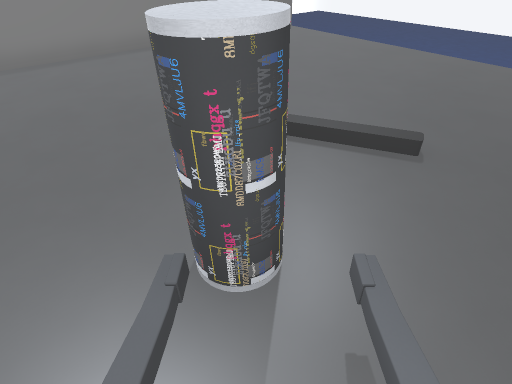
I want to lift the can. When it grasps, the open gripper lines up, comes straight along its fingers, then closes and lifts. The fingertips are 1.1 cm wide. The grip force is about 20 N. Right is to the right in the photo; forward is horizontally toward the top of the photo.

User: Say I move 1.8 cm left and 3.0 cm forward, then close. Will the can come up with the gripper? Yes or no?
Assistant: Yes
